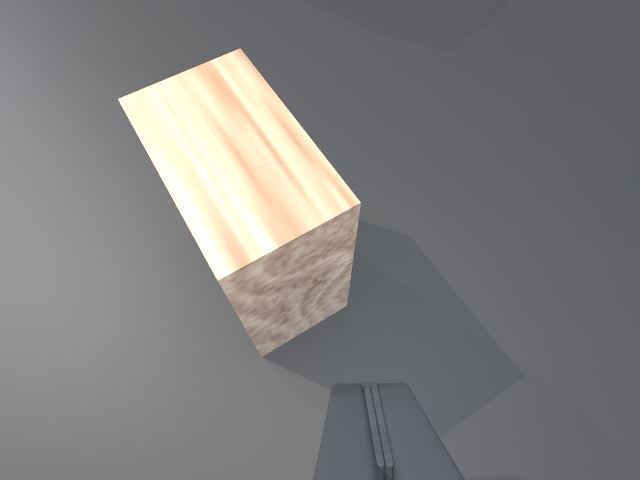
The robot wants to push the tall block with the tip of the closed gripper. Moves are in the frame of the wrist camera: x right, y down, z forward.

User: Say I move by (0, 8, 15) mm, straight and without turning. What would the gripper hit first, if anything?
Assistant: Nothing

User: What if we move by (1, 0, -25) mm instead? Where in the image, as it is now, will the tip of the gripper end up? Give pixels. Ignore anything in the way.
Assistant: (393, 443)

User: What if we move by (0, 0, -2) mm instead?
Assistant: (370, 394)

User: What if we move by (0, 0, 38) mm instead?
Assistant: (355, 348)
